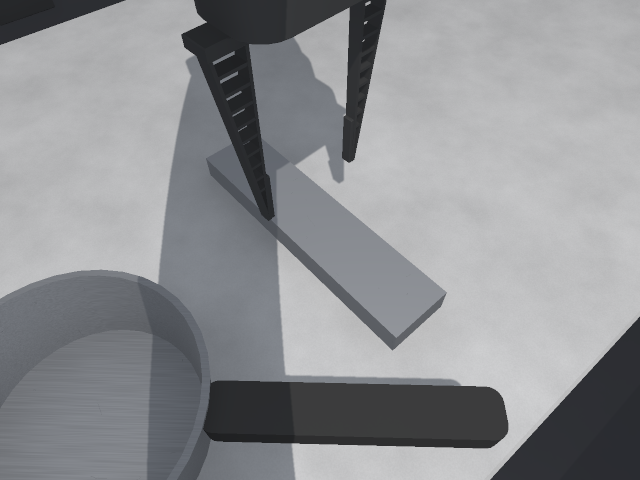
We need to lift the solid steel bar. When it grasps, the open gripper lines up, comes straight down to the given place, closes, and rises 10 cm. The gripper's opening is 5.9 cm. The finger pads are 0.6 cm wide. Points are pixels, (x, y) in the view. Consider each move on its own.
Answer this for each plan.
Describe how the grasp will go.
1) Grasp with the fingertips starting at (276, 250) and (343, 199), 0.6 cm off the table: It's held firmly, and lifts cleanly.
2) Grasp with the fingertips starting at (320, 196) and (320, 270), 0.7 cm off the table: A finger hits the solid steel bar on the way in.
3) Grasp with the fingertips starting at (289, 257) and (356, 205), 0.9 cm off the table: It's held firmly, and lifts cleanly.
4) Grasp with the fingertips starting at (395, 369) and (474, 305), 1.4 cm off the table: The fingers miss it, and close on air.
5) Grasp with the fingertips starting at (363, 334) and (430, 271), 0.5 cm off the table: It swings in the fingers, since they grip too far from its center of mass.
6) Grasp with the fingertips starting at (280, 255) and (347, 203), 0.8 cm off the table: It's held firmly, and lifts cleanly.
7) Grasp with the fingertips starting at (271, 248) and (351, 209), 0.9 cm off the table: It's held firmly, and lifts cleanly.
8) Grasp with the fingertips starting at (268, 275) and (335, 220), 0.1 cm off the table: A finger hits the solid steel bar on the way in.
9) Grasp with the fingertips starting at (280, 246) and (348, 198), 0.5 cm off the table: It's held firmly, and lifts cleanly.
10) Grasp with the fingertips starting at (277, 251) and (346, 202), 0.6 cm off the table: It's held firmly, and lifts cleanly.
